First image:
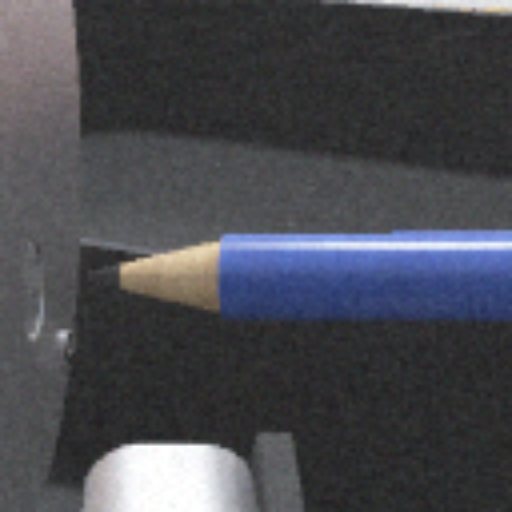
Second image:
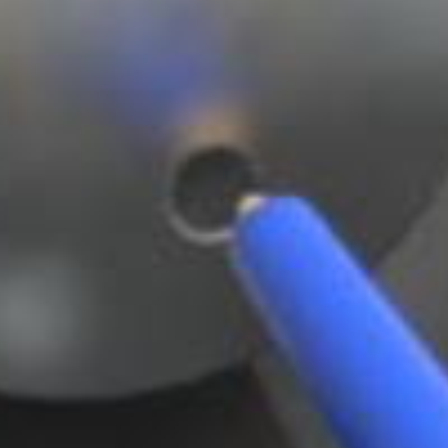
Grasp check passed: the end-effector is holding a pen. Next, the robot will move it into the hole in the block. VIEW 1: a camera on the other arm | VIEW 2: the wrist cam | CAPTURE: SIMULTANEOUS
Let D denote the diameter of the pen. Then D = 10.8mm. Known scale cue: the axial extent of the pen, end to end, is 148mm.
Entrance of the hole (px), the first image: (33, 289)
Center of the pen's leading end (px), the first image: (89, 276)
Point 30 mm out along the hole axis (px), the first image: (269, 289)
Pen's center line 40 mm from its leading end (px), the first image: (408, 276)
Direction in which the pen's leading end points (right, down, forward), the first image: [-0.96, 0.00, 0.27]
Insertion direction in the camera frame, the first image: [-0.96, 0.00, 0.26]
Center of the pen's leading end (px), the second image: (245, 199)
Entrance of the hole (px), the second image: (214, 192)
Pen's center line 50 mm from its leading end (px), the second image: (344, 342)
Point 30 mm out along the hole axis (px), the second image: (261, 265)
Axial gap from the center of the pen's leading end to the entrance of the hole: 0.68 cm
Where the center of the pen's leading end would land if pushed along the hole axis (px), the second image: (235, 184)
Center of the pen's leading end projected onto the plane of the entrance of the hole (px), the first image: (37, 276)
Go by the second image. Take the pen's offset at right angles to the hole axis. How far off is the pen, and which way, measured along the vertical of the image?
1.0 mm toward the top
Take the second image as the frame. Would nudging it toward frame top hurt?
Yes
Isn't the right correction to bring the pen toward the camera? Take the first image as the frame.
Yes
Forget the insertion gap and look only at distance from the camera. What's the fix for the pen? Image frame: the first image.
Move it toward the camera.
